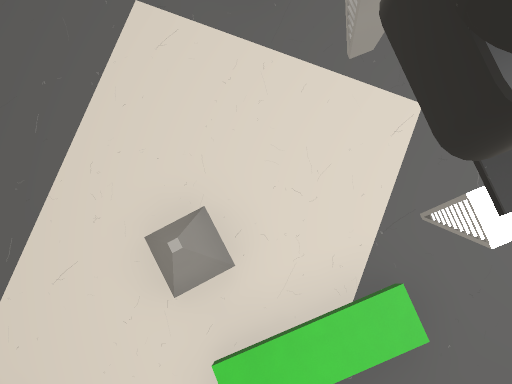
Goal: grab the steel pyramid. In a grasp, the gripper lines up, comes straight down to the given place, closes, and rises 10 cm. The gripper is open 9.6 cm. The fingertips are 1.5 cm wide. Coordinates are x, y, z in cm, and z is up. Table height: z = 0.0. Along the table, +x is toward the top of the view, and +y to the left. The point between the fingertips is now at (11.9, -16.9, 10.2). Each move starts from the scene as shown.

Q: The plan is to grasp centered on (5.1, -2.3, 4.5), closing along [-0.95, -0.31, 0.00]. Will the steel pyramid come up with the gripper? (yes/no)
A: no

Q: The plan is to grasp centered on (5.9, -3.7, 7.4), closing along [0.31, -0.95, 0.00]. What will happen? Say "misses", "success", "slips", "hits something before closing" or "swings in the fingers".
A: misses

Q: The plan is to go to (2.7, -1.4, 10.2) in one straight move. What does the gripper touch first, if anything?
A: Nothing
